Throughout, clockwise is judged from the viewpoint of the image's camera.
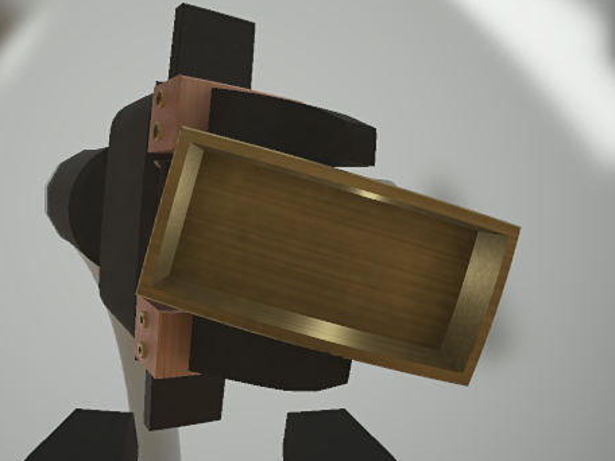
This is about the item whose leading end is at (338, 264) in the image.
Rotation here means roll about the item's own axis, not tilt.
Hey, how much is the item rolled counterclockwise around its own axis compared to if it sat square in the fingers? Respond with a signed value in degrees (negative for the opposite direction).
-11
